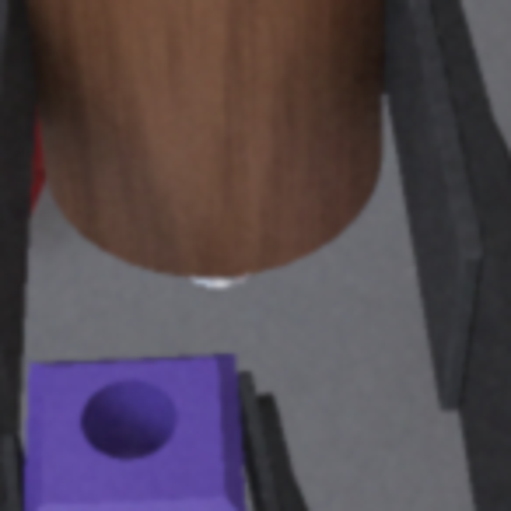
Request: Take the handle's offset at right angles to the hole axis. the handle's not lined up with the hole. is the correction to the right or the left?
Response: to the left

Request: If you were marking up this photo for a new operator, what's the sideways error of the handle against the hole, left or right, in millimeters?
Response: Right, 11.4 mm

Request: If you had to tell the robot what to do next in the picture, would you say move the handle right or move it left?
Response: I'd say move it left.
